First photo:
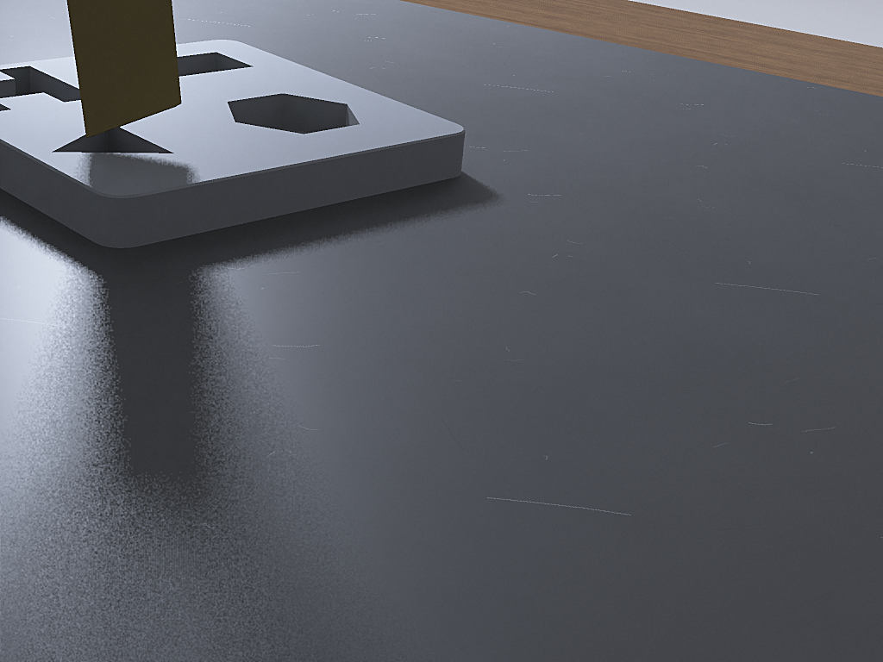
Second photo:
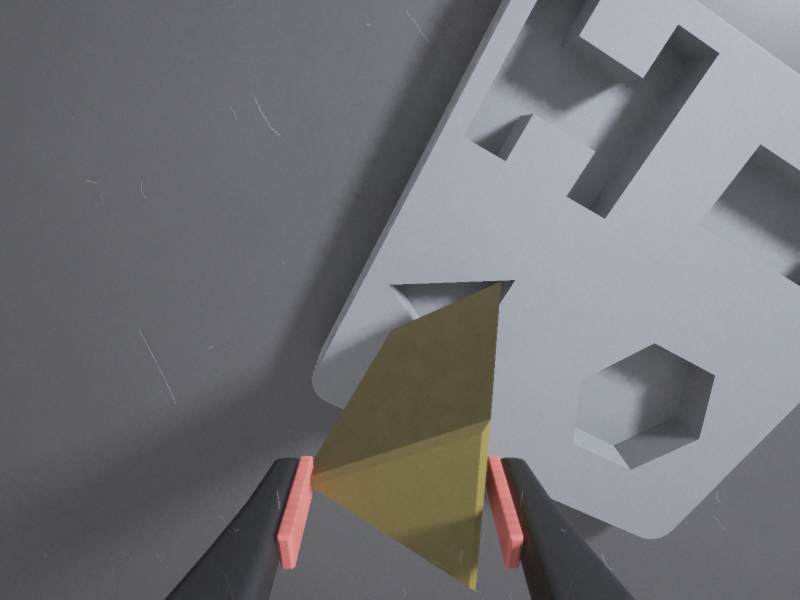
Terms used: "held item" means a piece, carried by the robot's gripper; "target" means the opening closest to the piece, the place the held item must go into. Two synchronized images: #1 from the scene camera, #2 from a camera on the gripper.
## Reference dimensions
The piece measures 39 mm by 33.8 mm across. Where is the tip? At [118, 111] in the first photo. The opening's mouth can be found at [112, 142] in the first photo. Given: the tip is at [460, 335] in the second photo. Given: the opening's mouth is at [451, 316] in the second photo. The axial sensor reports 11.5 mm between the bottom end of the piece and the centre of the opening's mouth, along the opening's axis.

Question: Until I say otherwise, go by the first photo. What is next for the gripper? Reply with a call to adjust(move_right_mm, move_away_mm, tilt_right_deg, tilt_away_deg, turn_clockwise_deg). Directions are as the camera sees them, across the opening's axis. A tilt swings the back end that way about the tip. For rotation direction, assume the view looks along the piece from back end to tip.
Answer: adjust(-2.3, -0.4, 6, 12, 28)
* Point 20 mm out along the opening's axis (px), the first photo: [112, 88]
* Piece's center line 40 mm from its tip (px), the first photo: [105, 8]
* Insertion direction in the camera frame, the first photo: [-0.09, 0.91, 0.41]
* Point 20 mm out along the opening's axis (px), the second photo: [459, 341]
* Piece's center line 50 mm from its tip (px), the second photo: [435, 433]
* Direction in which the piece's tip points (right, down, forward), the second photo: [0.23, -0.35, 0.91]
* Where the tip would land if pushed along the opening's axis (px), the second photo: [455, 320]
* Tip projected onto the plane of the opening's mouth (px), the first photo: [118, 142]
